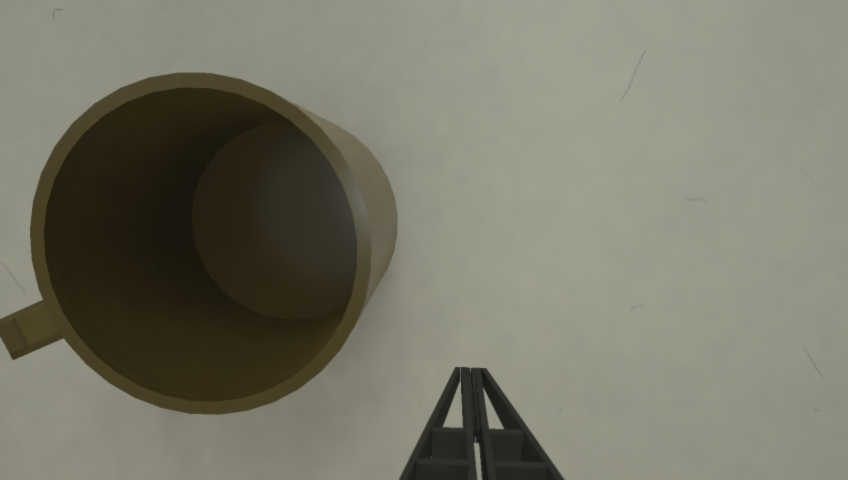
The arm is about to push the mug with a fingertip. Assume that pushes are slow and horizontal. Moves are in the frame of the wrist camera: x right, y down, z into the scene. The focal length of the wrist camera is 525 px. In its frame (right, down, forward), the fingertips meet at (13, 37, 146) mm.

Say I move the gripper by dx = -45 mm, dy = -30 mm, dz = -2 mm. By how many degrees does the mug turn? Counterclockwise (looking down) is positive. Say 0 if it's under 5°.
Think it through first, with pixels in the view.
The push goes from (470, 374) to (305, 266).
In the view, it goes mostly left.
The center of mass is at (248, 237). Projected to the push's height, it's at (205, 250).
The push's line passes above the center of mass.
Pushing left, above the center of mass, turns it counterclockwise.
Answer: 6

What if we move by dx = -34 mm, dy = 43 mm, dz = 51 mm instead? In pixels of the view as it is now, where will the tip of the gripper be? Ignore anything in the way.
(368, 452)

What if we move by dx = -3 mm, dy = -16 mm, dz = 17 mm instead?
(457, 308)

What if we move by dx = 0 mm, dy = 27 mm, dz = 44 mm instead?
(459, 418)
